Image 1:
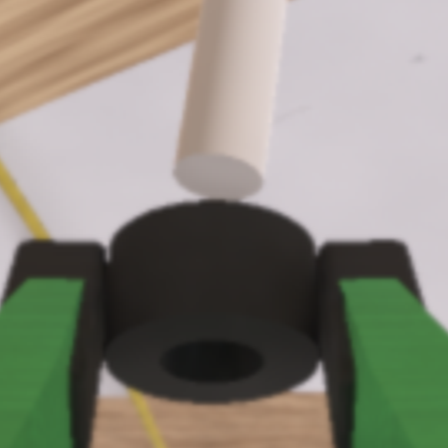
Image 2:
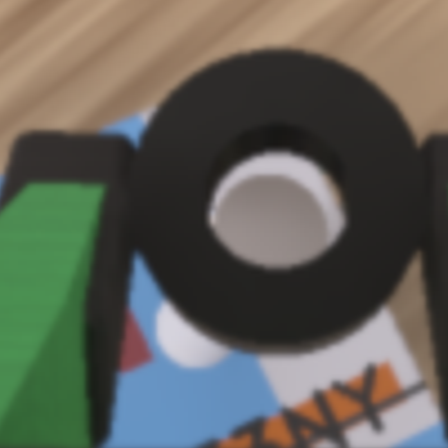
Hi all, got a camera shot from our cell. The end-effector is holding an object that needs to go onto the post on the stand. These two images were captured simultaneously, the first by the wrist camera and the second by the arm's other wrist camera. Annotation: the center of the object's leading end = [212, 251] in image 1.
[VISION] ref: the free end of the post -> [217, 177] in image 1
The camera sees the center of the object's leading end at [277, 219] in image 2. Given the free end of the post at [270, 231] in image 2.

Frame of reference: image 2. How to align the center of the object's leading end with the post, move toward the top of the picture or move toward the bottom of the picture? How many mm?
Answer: up, 1 mm
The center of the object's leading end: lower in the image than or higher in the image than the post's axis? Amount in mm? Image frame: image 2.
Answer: lower, 1 mm
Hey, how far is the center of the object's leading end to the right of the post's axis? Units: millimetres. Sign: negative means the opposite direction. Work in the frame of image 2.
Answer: 0
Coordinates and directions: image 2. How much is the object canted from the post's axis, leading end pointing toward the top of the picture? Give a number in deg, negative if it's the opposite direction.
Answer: +2
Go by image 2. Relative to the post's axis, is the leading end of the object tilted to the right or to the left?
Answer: right
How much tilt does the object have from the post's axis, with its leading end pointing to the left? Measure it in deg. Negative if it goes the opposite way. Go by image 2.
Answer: -7
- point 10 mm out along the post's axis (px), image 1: [202, 278]
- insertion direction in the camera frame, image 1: [0.13, -0.85, 0.51]
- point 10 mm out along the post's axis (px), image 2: [290, 205]
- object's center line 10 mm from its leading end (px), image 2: [277, 195]
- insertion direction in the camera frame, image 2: [-0.13, 0.27, 0.95]
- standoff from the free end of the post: 8 mm
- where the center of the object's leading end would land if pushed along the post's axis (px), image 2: [262, 238]
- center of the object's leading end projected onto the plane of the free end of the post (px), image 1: [223, 175]
